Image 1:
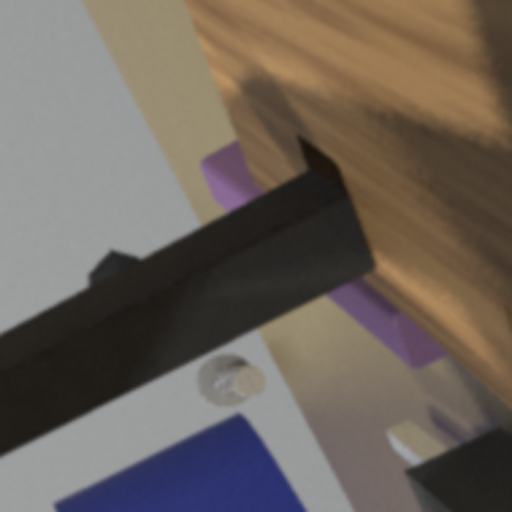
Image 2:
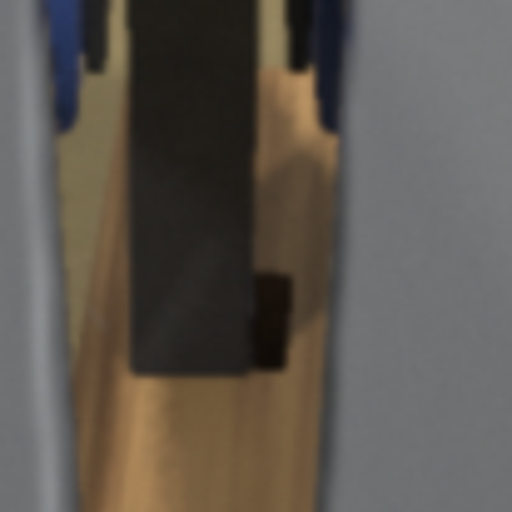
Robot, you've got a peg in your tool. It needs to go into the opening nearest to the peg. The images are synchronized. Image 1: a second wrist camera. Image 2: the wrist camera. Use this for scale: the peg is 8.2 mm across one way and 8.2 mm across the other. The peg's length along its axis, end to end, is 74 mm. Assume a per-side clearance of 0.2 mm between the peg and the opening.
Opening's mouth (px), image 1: [329, 186]
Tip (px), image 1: [343, 217]
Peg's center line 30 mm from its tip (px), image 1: [31, 379]
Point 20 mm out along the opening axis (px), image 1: [117, 299]
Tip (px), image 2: [190, 329]
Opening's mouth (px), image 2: [229, 317]
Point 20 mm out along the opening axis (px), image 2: [232, 106]
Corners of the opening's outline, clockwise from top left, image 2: [175, 264], [294, 273], [287, 374], [161, 363]
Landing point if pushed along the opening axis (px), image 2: [190, 331]
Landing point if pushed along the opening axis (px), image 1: [345, 216]

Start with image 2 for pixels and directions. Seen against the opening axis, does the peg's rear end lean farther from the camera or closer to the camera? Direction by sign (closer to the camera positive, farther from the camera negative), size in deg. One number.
0

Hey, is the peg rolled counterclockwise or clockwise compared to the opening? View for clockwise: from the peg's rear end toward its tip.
Counterclockwise

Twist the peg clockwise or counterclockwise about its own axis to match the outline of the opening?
Clockwise

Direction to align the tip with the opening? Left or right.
Right

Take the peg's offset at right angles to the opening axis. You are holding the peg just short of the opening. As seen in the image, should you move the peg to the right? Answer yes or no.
Yes

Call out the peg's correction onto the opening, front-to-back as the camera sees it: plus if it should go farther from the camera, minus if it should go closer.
+1.2 mm

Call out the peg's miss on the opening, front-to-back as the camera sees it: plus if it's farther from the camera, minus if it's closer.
-1.2 mm

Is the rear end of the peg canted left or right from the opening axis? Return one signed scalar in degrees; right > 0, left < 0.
0

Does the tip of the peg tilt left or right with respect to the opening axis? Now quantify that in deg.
0°
